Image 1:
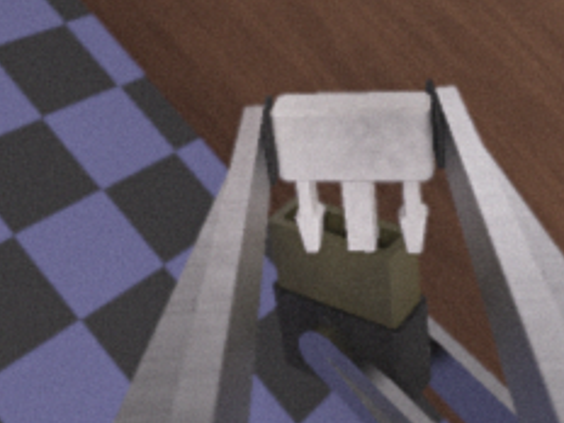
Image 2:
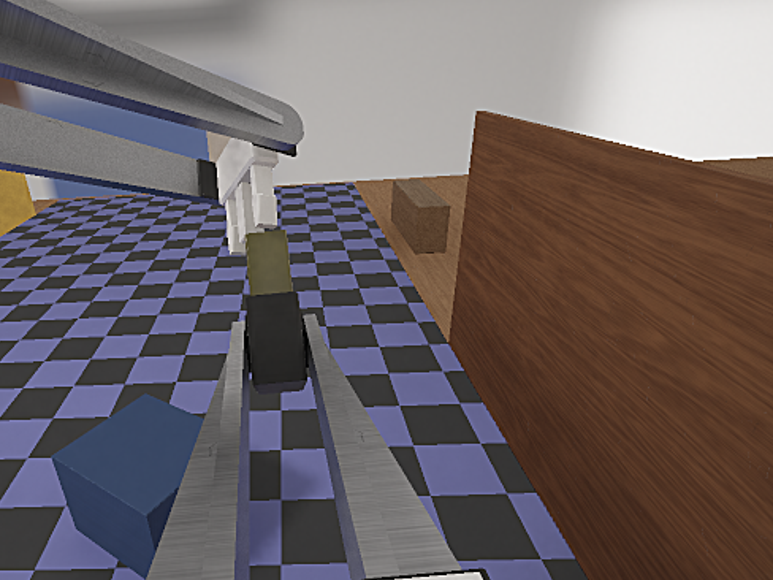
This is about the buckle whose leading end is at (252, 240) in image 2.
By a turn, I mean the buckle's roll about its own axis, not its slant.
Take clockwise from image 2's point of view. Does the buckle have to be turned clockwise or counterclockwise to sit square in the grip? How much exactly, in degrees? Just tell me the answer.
Clockwise, 11°
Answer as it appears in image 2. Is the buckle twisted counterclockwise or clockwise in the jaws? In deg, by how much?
Counterclockwise, 11°
